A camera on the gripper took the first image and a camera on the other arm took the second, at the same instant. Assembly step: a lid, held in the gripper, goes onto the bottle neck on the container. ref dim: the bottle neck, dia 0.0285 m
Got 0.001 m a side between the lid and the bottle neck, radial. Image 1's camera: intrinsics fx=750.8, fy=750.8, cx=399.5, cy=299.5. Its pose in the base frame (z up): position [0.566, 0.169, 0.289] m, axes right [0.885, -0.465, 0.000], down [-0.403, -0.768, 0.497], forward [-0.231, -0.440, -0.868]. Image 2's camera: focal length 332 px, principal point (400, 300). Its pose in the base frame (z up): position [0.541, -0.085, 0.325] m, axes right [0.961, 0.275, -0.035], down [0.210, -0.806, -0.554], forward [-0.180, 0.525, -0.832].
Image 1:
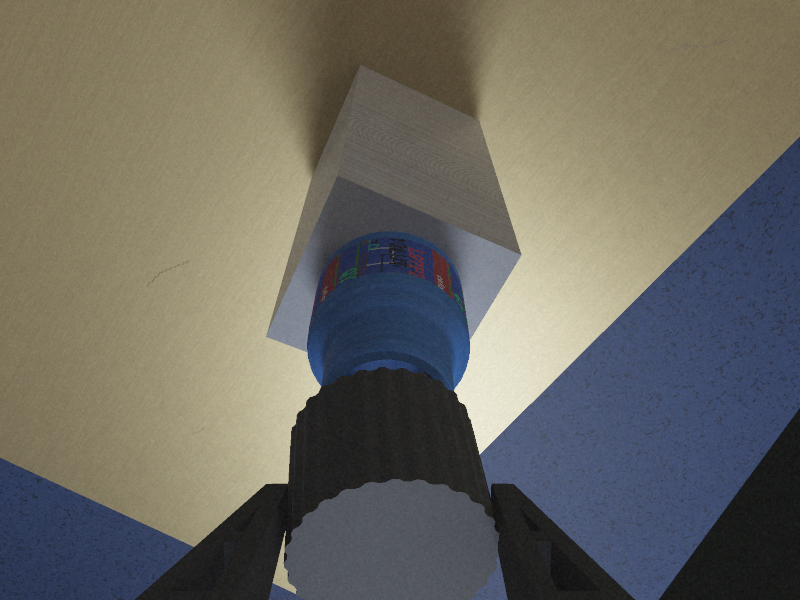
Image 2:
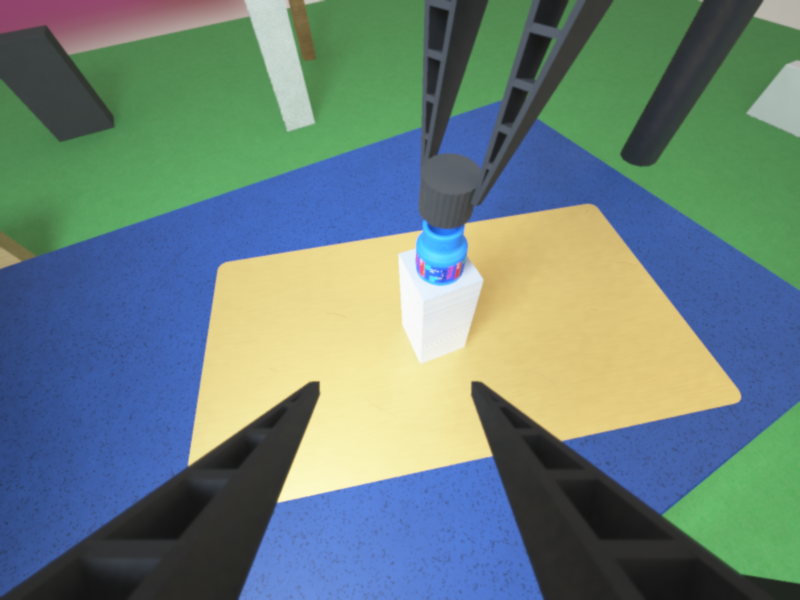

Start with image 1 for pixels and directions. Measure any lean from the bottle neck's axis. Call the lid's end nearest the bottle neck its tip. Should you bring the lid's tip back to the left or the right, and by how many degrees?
The right, 5°

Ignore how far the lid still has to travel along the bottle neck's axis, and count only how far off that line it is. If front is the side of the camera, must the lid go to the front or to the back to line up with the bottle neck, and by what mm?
To the back, 0.8 mm.

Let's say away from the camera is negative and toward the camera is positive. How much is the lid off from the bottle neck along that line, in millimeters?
+0.8 mm

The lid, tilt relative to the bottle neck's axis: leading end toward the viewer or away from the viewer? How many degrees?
1 deg toward
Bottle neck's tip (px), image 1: (387, 405)
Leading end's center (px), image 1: (382, 440)
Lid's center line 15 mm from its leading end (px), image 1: (387, 497)
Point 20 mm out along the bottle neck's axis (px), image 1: (385, 472)
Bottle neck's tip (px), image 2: (444, 223)
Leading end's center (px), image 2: (445, 208)
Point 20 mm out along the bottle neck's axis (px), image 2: (446, 200)
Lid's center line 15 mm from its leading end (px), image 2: (448, 190)
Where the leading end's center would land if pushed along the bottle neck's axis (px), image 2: (443, 222)
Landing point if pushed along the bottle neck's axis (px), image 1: (383, 402)
